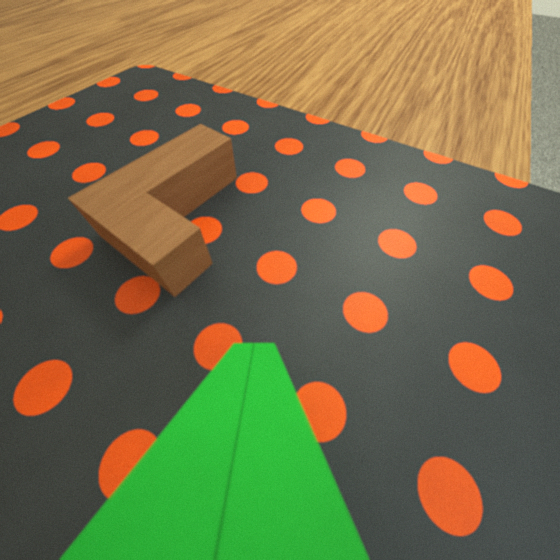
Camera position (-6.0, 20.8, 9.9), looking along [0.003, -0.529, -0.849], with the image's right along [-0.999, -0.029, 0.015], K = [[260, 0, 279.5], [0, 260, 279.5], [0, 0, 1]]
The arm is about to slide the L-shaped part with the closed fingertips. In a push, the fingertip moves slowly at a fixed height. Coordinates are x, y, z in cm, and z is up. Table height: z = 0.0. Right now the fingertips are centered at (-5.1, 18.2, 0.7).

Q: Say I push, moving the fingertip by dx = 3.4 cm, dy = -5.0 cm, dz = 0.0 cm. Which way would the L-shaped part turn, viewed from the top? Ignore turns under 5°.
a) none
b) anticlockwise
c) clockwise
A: a
